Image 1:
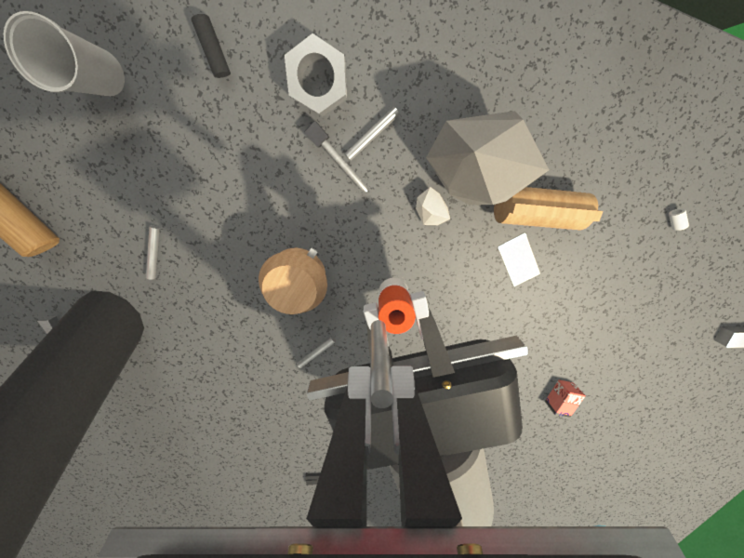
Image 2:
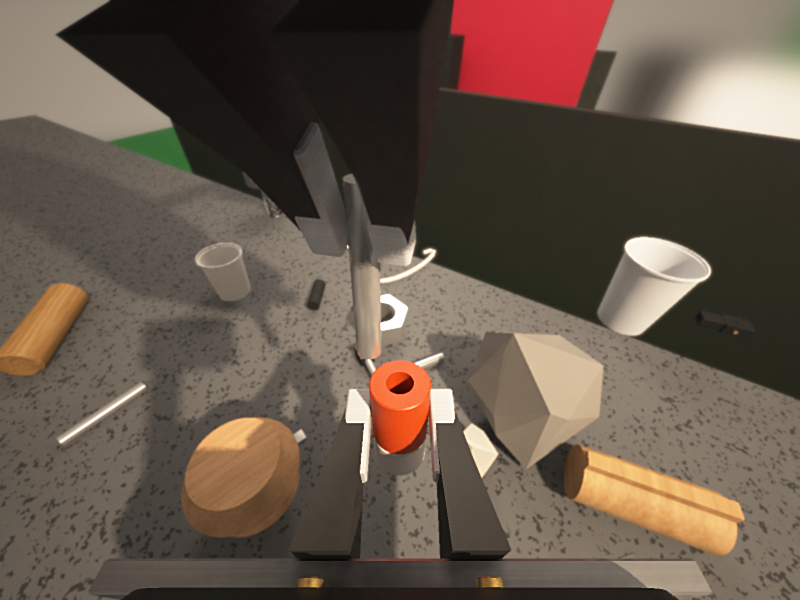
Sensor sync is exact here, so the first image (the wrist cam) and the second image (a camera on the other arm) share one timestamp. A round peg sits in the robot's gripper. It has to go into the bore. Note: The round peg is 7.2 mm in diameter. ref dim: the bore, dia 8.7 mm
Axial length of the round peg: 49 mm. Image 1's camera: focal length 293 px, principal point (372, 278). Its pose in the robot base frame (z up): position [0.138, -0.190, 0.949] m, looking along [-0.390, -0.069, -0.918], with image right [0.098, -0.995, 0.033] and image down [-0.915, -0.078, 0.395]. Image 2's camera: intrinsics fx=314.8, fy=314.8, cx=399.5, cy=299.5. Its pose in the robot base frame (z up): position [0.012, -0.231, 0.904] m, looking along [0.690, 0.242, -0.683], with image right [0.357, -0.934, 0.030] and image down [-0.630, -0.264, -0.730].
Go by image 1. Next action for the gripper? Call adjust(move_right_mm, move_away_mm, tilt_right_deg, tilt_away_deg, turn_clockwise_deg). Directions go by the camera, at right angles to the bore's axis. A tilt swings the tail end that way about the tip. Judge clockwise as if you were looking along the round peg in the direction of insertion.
adjust(9.4, 0.8, -2, -1, 0)
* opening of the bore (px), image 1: (396, 317)
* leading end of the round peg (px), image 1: (378, 326)
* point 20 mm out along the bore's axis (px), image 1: (399, 336)
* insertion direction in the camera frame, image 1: [0.03, -0.29, 0.96]
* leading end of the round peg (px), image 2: (369, 350)
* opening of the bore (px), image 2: (399, 382)
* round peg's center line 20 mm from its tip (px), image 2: (366, 295)
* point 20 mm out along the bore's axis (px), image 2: (399, 334)
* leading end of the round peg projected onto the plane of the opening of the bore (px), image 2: (371, 375)
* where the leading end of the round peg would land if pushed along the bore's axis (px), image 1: (378, 316)
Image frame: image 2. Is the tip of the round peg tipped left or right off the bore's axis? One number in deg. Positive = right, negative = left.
-1
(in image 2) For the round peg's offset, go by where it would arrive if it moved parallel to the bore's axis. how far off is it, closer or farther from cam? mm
farther, 3 mm
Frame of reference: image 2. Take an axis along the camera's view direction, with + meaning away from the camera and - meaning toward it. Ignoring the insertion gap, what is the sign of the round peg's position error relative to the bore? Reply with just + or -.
+
